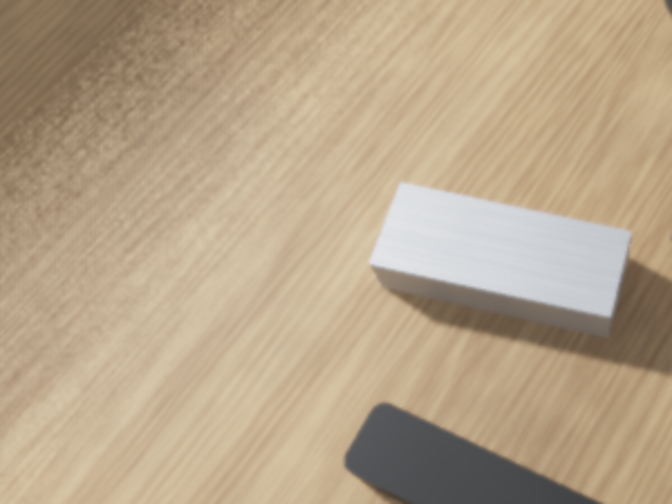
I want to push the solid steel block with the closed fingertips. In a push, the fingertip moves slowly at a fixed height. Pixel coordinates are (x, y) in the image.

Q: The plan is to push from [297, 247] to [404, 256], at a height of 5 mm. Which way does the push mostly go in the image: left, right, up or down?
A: right

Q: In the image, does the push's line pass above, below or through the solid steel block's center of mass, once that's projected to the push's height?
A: Through it

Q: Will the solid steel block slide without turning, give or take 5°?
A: Yes.
